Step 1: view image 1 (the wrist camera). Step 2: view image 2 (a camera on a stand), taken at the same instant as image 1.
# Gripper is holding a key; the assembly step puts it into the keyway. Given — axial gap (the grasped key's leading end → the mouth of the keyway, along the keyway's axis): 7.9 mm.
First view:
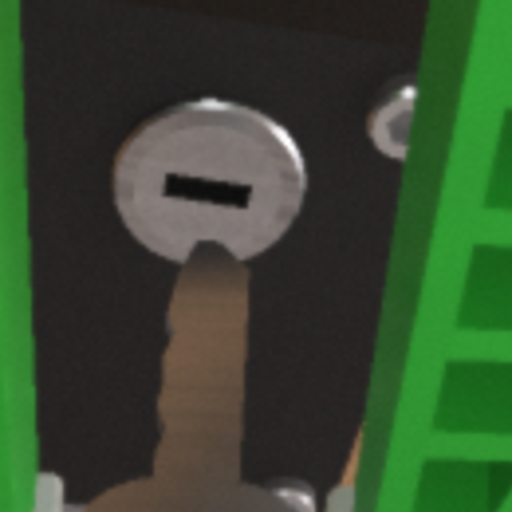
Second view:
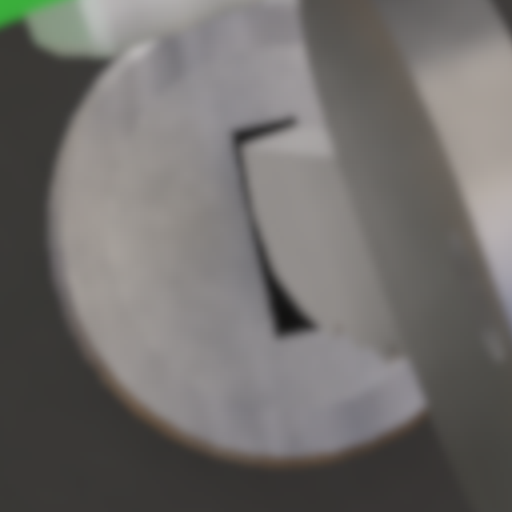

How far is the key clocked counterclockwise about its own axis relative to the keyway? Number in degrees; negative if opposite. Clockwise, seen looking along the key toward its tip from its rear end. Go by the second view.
8
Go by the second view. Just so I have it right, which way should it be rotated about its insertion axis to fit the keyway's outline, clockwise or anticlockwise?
Clockwise
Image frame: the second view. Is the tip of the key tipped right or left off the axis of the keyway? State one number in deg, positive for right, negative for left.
0
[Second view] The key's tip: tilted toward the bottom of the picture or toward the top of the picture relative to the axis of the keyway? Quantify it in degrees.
0°
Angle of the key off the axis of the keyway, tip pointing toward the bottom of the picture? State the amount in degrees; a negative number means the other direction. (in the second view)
0
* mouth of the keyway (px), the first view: (207, 190)
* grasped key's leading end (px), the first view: (208, 250)
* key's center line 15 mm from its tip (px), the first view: (200, 387)
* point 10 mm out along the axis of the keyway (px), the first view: (202, 278)
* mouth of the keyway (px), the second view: (285, 227)
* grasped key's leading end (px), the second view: (290, 232)
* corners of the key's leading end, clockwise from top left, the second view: (253, 213), (306, 193), (327, 252), (274, 271)
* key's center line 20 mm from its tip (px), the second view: (389, 252)
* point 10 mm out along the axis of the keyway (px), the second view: (330, 236)
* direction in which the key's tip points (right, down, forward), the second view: [-0.08, 0.11, 0.99]
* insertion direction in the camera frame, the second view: [-0.08, 0.11, 0.99]
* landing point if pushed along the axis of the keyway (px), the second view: (256, 226)
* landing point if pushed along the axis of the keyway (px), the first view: (212, 181)
